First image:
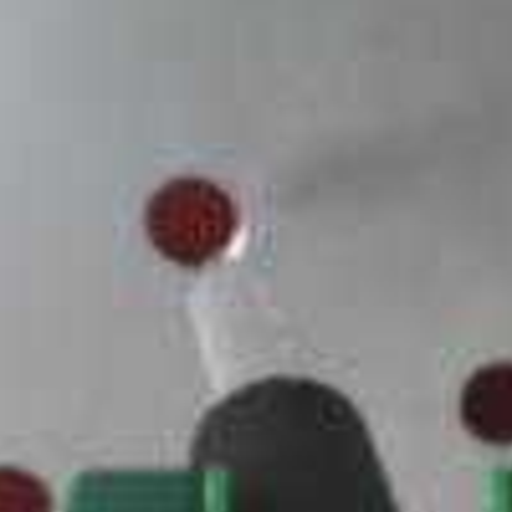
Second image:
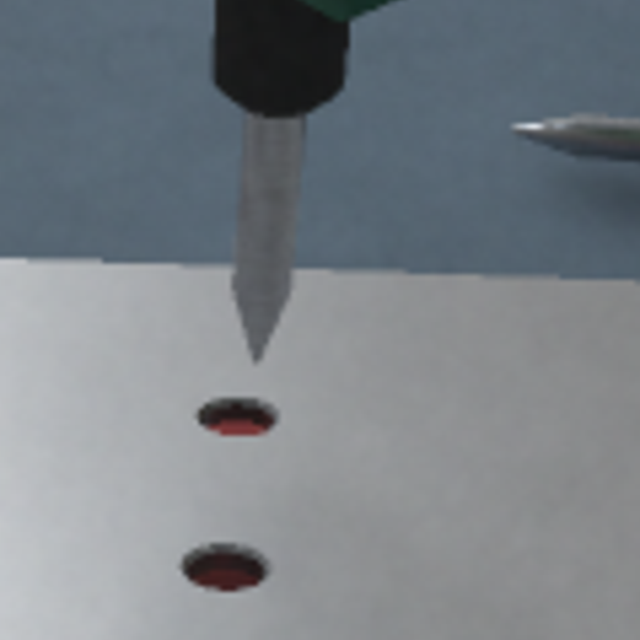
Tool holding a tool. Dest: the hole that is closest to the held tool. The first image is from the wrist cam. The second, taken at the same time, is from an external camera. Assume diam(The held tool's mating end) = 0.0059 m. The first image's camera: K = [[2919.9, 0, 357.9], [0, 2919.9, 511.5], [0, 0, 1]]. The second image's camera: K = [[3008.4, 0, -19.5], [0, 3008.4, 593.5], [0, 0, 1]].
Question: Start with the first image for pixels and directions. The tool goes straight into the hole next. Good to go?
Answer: No. Tilt the tool's back end 10° to the left and 2° nearer to the camera, pivoting on its tip. Move the tool 0.21 cm to the left and 0.08 cm further from the camera. Then guide it straight in.
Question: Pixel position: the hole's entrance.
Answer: [192, 226]
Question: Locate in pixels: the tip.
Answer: [216, 254]
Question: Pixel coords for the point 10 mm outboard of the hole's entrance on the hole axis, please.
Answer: [187, 273]
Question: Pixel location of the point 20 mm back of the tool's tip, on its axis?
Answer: [253, 372]
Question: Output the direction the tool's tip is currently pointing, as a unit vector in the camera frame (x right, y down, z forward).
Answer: [-0.17, -0.49, 0.86]
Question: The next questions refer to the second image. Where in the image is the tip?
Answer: [256, 359]
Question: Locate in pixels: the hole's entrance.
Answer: [238, 416]
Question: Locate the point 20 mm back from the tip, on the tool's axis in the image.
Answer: [269, 191]
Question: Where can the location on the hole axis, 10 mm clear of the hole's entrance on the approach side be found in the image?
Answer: [241, 328]
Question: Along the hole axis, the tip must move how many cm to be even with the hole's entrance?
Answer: 0.73 cm
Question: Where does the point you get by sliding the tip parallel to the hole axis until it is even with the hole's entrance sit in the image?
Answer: [253, 424]
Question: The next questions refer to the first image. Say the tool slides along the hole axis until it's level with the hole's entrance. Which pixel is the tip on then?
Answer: [219, 219]
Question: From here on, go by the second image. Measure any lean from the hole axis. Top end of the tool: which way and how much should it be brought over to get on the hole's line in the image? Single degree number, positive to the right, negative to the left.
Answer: -2°
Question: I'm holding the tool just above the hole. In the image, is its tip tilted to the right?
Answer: No
